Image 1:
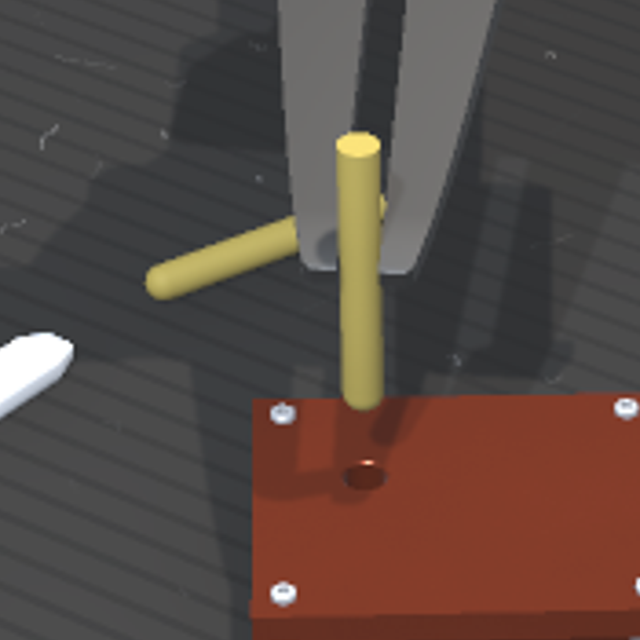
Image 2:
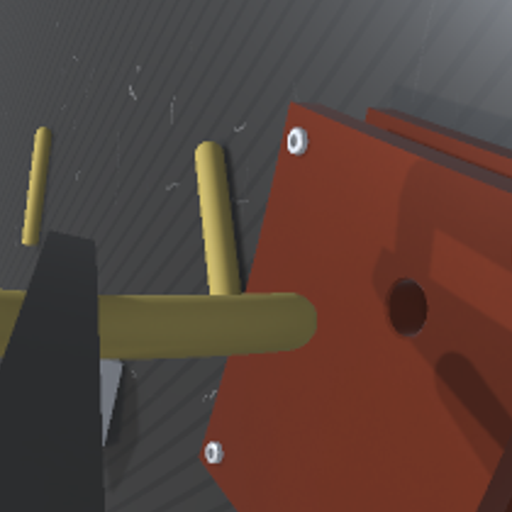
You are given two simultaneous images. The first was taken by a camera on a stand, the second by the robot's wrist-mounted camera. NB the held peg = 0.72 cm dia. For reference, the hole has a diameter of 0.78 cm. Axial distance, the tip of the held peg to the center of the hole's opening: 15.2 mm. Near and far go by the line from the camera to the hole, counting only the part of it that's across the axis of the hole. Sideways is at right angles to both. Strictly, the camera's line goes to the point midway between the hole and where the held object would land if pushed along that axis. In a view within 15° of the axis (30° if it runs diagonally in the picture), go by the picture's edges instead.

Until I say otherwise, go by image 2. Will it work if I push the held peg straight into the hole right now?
Yes. It's lined up and straight, so push it straight in.
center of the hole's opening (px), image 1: [364, 475]
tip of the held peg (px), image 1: [363, 406]
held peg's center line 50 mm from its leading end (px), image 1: [358, 166]
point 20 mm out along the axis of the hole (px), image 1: [363, 385]
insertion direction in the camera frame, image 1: [-0.05, 0.75, 0.66]
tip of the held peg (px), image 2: [311, 319]
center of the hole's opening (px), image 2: [405, 308]
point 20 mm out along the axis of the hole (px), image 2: [276, 321]
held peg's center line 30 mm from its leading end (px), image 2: [70, 326]
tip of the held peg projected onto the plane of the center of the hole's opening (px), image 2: [406, 309]
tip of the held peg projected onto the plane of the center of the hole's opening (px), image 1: [364, 474]
